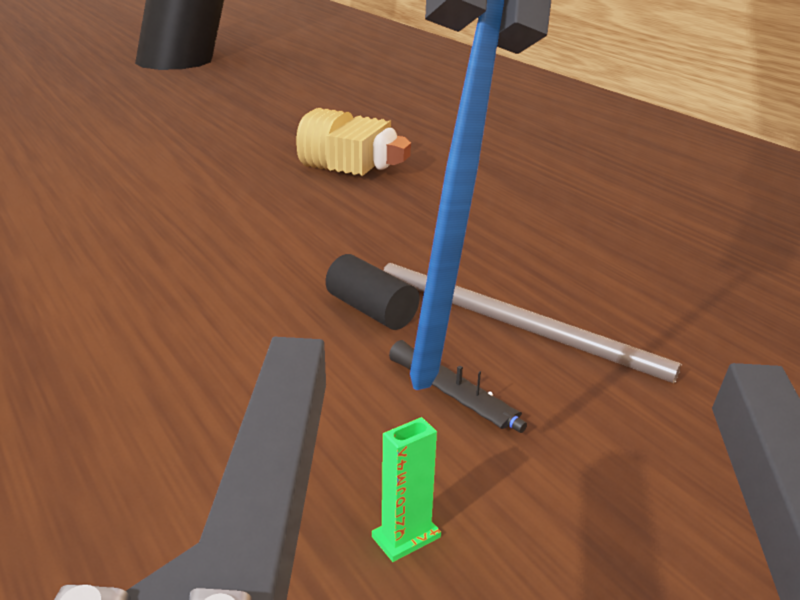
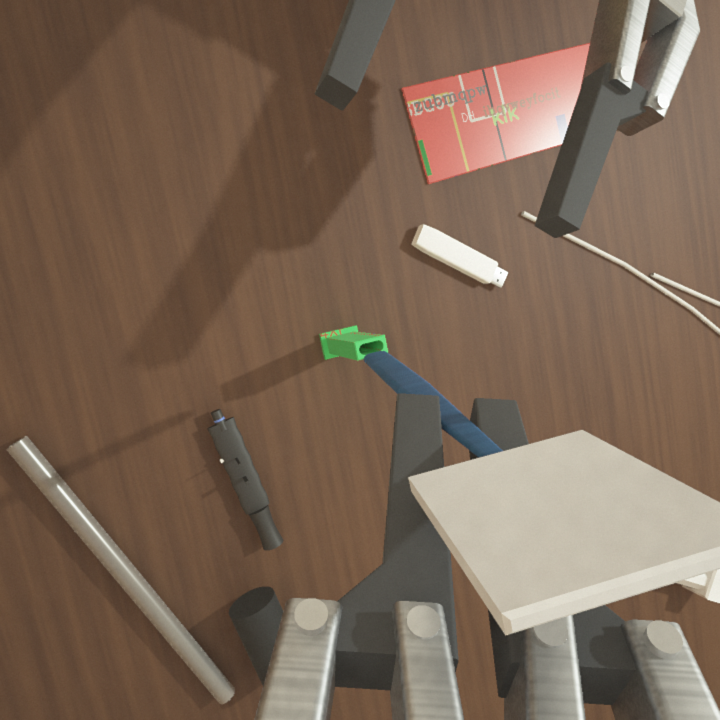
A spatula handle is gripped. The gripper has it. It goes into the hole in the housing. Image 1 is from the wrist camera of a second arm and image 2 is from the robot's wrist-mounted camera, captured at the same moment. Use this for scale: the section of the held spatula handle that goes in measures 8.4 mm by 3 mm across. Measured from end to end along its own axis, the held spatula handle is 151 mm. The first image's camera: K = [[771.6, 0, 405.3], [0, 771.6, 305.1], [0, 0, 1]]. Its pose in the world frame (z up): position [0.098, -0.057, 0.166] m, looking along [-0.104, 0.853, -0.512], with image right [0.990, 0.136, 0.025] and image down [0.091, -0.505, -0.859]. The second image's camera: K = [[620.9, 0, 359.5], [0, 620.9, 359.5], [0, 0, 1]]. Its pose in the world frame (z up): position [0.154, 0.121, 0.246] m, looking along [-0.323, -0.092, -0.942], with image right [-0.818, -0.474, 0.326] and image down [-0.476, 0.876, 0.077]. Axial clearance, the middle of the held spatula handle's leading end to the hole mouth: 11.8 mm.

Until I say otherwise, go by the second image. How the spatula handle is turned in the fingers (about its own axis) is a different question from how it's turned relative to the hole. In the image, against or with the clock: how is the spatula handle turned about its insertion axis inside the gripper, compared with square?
against the clock
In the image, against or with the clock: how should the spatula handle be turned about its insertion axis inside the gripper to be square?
with the clock
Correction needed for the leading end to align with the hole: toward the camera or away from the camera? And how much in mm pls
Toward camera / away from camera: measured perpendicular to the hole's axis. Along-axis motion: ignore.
away, 3 mm
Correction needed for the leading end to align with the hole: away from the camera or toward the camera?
away
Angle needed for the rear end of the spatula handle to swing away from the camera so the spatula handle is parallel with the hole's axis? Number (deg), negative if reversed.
9
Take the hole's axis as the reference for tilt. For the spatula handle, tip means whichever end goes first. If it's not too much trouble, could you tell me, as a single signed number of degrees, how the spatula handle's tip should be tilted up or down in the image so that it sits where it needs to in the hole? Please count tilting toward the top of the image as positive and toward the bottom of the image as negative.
-6°
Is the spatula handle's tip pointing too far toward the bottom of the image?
No
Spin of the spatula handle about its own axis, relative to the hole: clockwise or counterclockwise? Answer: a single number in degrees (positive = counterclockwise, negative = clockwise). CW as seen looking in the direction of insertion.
2
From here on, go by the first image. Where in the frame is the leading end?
(421, 386)
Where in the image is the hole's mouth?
(410, 431)
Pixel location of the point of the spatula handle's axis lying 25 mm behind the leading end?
(438, 295)
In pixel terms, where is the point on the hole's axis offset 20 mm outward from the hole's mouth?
(412, 367)
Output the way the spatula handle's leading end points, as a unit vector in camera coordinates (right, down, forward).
[-0.15, 0.91, 0.38]
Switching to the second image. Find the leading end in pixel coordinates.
(373, 355)
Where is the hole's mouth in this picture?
(371, 347)
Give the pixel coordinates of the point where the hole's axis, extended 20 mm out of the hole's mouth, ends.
(392, 351)
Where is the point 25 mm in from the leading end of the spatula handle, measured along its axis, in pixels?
(388, 367)
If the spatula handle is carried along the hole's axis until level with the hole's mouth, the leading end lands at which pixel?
(361, 352)
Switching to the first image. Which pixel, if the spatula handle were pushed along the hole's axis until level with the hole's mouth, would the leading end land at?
(420, 423)
